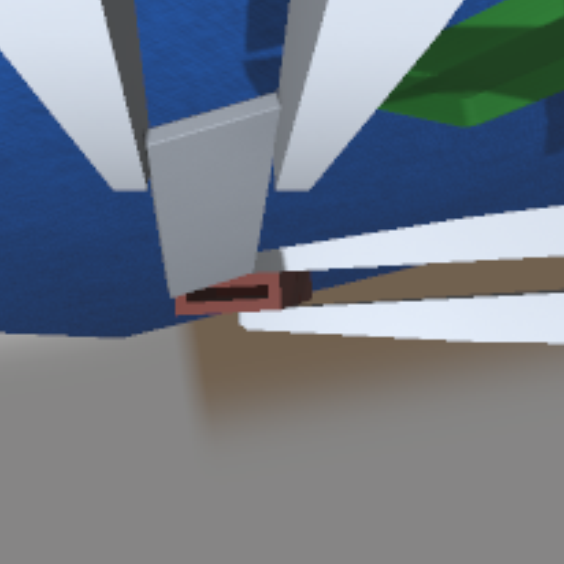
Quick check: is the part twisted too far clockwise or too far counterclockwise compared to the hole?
counterclockwise
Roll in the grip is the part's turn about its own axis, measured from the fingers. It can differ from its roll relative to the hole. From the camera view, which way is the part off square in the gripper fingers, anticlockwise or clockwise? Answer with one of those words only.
anticlockwise
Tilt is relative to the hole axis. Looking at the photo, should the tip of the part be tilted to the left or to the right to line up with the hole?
To the right.
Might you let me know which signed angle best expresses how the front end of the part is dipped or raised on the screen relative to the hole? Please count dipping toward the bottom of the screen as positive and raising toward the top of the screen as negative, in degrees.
+15°
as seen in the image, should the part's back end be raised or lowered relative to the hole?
it should be lowered.
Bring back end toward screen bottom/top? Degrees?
Toward screen bottom, 15°
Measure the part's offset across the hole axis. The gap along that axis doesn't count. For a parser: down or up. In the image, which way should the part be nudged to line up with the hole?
down
